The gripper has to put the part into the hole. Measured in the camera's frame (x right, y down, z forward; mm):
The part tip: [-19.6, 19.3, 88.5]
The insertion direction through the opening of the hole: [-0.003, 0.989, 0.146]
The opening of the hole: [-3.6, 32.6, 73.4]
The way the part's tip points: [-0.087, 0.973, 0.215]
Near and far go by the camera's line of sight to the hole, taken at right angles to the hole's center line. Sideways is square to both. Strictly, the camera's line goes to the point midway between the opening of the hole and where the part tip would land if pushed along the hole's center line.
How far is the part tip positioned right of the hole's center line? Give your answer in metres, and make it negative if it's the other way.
-0.0133
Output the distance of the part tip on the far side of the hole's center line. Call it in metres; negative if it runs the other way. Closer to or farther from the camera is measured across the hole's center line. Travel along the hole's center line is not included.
0.0191
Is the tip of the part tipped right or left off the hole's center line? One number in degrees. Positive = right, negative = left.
-4.2
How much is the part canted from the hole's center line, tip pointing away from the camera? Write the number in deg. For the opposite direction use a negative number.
4.7
